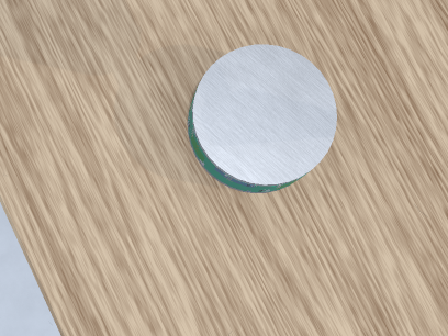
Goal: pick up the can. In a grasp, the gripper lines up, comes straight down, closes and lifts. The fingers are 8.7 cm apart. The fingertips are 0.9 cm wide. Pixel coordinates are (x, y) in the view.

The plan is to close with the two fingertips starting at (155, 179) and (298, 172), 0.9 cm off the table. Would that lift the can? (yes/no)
no
